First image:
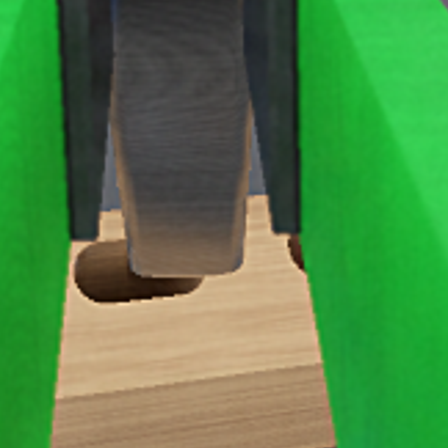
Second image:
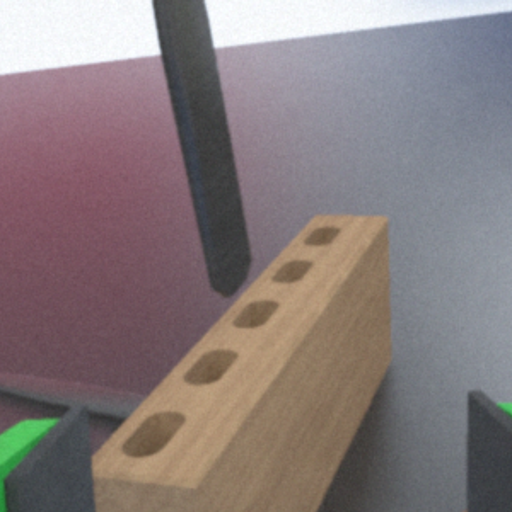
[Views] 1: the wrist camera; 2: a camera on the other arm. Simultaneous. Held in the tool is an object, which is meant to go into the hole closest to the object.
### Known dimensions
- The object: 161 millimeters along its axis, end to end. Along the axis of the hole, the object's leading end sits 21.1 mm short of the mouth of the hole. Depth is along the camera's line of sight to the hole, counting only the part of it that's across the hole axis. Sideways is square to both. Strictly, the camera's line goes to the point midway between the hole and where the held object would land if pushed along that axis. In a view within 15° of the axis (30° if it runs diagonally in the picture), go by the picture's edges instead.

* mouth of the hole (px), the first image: (140, 268)
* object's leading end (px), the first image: (186, 267)
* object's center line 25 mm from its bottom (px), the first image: (184, 201)
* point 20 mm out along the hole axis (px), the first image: (165, 215)
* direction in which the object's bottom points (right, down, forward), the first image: [0.04, 0.56, 0.83]
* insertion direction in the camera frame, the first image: [-0.18, 0.60, 0.78]
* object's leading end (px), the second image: (234, 286)
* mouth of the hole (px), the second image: (211, 366)
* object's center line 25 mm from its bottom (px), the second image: (216, 192)
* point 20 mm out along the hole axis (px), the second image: (201, 291)
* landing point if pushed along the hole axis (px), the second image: (243, 366)
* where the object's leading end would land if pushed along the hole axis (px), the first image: (157, 319)
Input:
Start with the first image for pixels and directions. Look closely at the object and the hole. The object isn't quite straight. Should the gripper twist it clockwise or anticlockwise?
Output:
anticlockwise
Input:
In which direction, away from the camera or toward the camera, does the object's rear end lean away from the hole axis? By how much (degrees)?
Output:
8° toward
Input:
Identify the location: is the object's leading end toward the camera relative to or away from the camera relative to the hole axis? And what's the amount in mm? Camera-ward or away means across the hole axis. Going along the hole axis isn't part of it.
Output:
5.8 mm toward
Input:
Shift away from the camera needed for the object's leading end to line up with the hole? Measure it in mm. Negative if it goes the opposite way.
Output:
5.8
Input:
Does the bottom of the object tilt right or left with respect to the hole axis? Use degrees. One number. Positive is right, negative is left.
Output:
10
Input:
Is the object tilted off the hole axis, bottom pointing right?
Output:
yes
